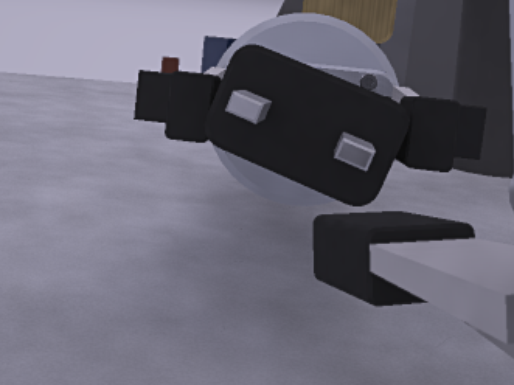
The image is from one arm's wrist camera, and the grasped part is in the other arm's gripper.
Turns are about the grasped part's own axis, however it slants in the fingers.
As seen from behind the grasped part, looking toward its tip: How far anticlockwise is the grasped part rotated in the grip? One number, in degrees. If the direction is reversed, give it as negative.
+16
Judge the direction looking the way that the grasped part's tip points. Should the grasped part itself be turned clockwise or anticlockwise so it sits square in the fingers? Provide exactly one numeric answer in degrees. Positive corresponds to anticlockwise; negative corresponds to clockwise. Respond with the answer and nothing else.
-16
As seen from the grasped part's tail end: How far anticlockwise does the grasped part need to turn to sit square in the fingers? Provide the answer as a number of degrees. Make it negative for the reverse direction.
-16
